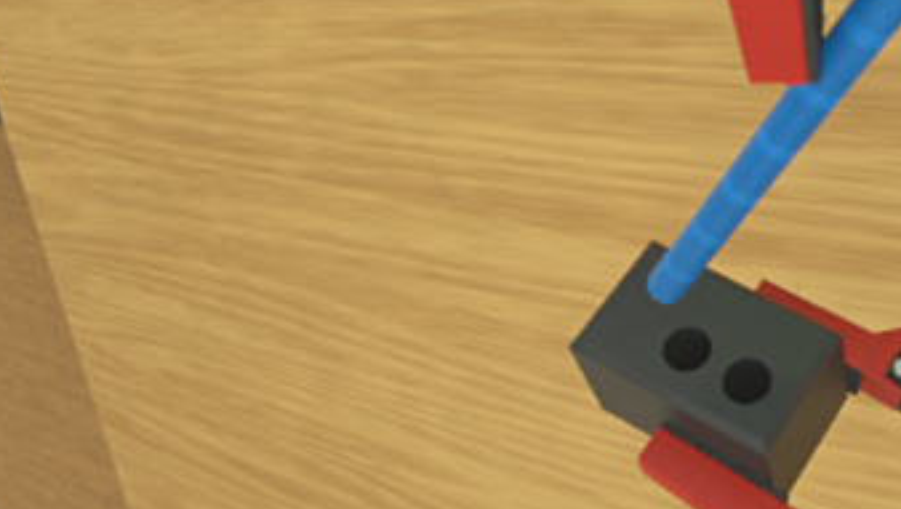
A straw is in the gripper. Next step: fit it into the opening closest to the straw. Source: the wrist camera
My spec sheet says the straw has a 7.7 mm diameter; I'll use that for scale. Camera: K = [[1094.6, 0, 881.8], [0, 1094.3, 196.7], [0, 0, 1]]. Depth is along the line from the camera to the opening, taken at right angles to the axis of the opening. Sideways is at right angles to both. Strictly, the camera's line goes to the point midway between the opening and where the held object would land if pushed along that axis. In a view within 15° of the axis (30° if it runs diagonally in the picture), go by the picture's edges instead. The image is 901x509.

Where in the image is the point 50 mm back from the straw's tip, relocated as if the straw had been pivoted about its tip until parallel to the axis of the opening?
[615, 138]

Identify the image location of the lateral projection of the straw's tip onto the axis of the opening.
[665, 285]

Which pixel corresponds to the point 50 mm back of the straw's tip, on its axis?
[762, 161]

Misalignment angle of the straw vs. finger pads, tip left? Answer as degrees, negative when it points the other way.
28

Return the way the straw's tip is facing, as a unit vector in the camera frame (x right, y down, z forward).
[-0.47, 0.48, 0.74]

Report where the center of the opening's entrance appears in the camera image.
[687, 349]

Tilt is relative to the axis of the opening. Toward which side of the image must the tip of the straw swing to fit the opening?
Right

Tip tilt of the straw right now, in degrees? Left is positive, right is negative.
+26°

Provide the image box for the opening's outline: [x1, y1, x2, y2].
[662, 327, 711, 371]

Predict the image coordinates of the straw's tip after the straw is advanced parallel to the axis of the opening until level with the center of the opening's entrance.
[687, 350]

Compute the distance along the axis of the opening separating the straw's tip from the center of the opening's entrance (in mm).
30 mm

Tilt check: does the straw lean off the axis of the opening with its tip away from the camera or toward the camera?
away

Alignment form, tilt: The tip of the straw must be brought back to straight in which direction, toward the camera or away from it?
The tip must be brought back 12° toward the camera.

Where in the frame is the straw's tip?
[665, 286]
